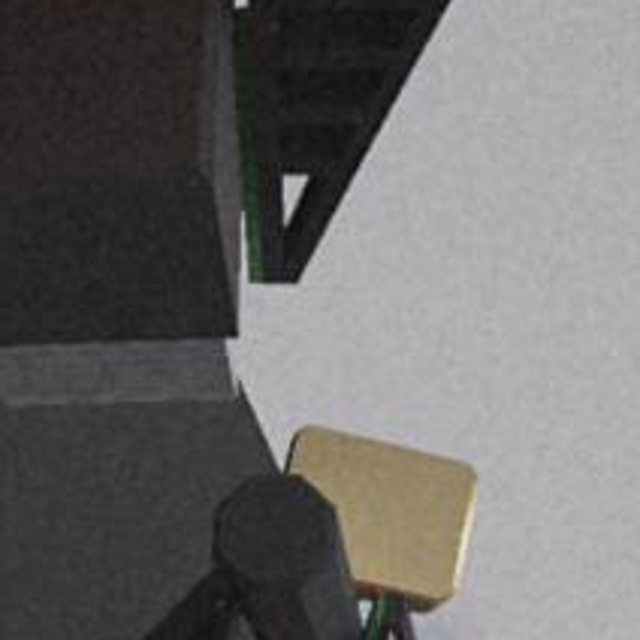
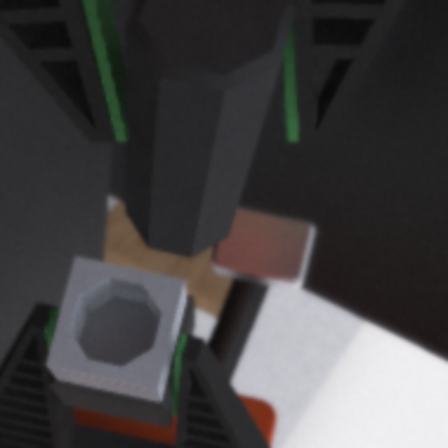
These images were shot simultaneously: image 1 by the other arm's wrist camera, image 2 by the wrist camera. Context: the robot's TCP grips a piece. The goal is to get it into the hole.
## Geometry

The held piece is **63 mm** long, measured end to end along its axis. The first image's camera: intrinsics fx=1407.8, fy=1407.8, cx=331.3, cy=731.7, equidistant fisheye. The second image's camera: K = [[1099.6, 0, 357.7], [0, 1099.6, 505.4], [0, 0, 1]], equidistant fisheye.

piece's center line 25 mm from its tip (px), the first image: (292, 580)

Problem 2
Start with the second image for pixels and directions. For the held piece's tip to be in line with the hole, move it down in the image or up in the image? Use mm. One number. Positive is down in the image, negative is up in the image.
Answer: +6.7

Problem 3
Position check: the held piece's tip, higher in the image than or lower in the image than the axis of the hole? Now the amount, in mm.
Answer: 6.7 mm higher
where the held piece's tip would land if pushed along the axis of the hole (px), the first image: (247, 379)
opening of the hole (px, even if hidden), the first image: (126, 298)
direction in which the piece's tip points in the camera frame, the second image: [-0.20, 0.07, 0.98]
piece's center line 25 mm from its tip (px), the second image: (190, 147)
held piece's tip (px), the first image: (272, 529)

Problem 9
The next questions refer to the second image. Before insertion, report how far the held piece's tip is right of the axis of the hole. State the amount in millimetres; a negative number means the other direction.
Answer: +14.4

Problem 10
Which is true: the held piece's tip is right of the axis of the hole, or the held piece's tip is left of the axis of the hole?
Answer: right
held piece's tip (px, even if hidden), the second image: (181, 206)
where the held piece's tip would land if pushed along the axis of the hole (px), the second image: (187, 290)

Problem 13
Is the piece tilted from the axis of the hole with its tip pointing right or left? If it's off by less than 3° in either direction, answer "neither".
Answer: left

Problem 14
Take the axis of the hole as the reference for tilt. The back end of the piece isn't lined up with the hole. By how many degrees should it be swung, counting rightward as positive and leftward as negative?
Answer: -4.0°

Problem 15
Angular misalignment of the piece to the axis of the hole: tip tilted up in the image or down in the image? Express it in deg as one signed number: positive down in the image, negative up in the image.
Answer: 0.0
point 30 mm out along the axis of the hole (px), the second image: (101, 281)
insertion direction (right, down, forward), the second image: [-0.13, 0.07, 0.99]
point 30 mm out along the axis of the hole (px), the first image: (161, 406)
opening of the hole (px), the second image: (115, 321)

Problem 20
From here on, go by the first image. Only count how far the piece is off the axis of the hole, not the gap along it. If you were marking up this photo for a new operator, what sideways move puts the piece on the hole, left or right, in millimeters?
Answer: Left, 9.9 mm

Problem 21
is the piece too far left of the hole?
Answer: no

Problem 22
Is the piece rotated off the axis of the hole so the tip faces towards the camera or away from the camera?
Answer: away
